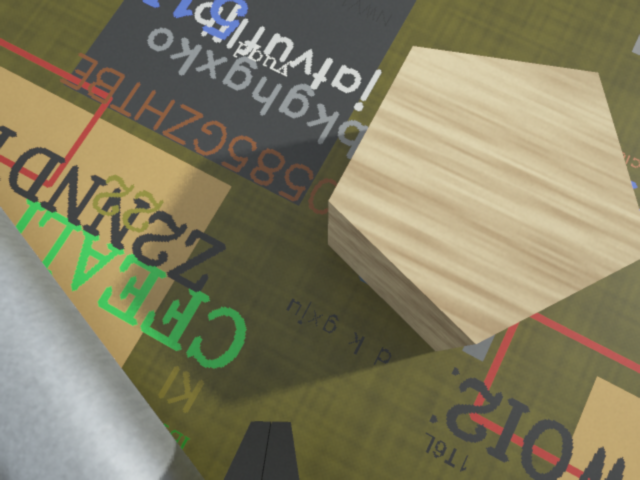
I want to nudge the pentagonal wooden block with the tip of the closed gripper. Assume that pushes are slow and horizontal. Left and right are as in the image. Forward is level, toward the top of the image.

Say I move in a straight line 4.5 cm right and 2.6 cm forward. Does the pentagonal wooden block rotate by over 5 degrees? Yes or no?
Yes

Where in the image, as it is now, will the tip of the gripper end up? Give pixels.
[503, 295]

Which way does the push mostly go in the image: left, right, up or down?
right

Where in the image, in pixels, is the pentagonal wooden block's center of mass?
[468, 205]

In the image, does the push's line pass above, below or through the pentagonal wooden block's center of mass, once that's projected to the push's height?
Below it

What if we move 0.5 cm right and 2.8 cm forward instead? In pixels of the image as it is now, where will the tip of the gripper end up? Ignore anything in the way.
[301, 289]
